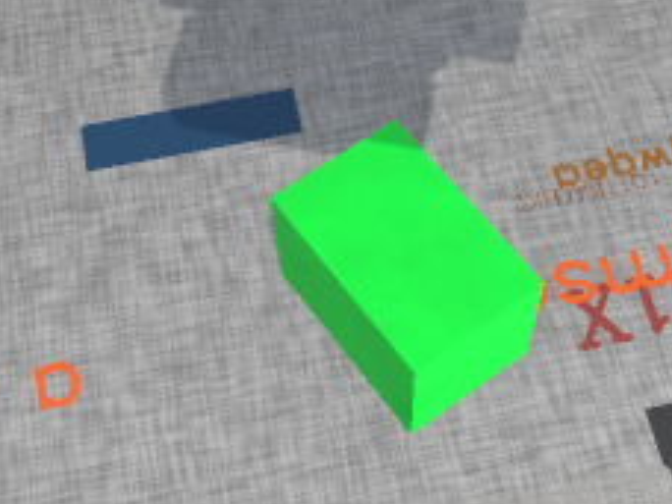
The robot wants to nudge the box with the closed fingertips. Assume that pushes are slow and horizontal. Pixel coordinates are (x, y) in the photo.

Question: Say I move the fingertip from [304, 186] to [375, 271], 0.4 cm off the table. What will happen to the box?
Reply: It slides along with almost no turn.
